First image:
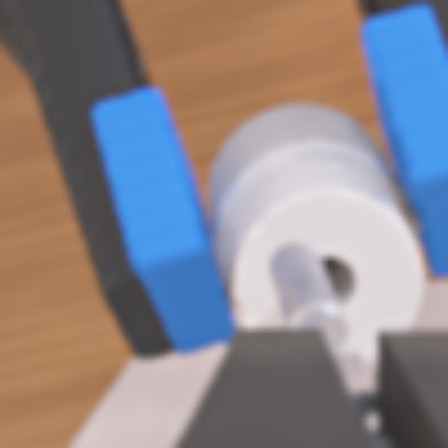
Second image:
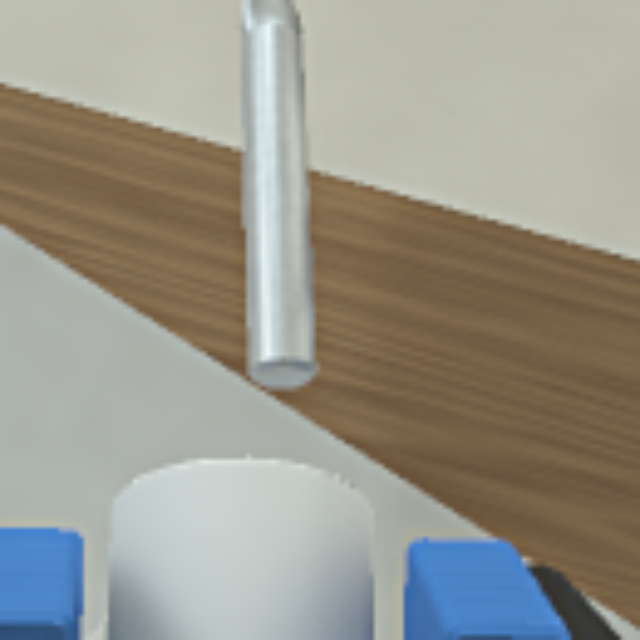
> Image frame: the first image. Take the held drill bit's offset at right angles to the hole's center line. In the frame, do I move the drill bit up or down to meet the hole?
down

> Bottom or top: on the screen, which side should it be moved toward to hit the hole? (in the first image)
bottom

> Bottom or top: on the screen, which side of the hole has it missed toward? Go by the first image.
top

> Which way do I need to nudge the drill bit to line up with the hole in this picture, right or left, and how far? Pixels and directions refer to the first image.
Right, 3 mm

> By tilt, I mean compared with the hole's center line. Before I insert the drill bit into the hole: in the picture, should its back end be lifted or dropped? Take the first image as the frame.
Dropped

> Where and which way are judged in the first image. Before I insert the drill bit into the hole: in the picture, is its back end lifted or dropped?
Lifted

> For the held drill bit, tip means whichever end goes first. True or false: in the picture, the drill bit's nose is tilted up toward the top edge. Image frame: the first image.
False
